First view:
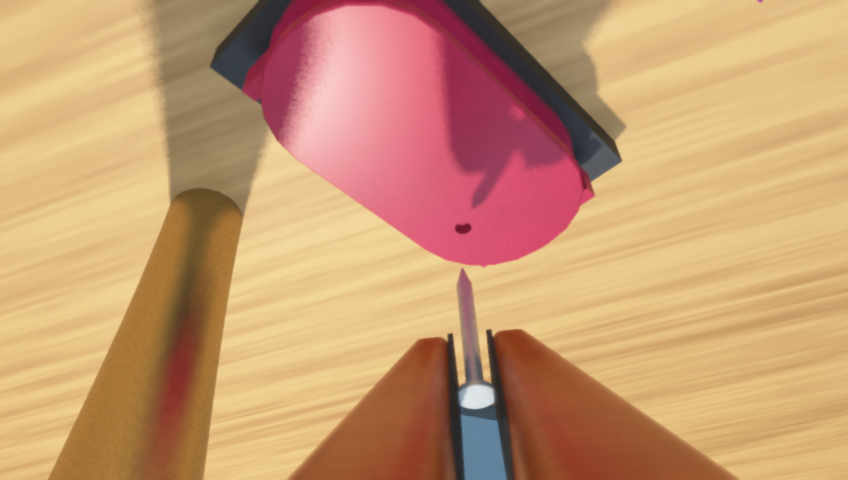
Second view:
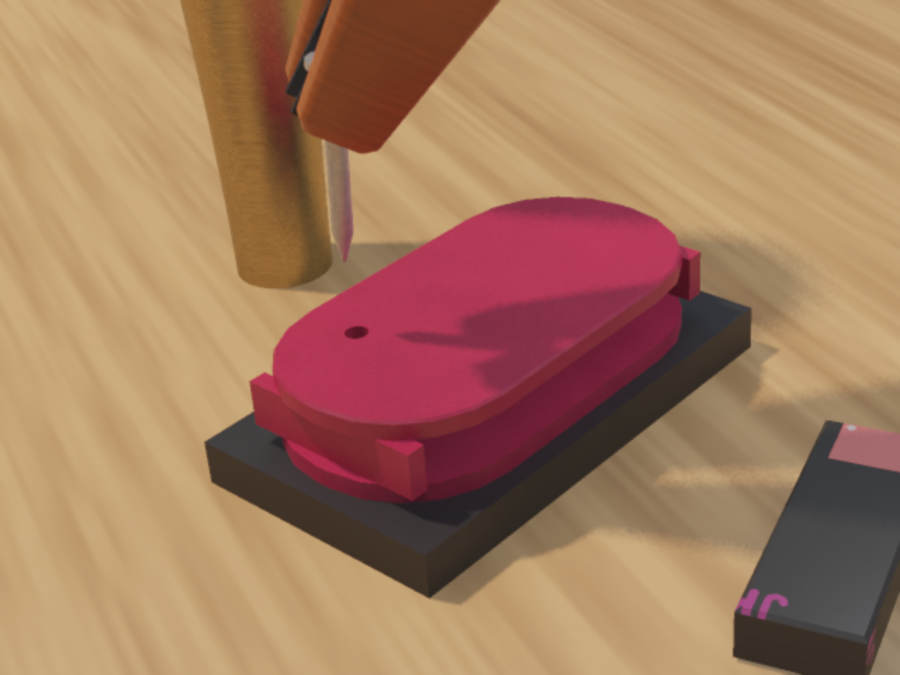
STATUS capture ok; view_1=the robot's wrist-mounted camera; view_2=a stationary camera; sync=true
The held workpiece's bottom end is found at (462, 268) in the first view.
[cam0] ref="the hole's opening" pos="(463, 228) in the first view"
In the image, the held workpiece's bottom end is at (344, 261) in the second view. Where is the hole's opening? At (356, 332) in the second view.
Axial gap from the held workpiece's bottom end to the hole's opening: 0.0111 m
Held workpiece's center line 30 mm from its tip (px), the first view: (476, 396)
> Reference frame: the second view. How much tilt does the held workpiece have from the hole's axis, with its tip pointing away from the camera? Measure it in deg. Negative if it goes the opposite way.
0
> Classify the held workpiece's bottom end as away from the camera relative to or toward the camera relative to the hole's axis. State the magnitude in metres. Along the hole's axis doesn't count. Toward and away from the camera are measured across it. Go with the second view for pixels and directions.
Away, 0.0010 m
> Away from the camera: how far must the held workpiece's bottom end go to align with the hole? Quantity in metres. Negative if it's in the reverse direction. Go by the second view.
-0.0010
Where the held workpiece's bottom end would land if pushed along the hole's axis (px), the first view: (458, 229)
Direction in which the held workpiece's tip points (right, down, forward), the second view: [0.03, 0.85, 0.52]
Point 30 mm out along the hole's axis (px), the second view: (333, 140)
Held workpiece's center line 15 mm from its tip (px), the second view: (337, 163)
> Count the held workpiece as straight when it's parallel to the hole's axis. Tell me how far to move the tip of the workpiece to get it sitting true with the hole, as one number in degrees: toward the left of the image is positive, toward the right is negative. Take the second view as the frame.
-2°
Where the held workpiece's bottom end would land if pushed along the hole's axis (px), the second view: (352, 329)
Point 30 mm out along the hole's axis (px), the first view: (475, 344)
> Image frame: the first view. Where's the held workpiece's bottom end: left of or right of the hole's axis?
Left
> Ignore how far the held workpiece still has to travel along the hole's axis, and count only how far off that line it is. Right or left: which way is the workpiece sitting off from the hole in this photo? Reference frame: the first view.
left
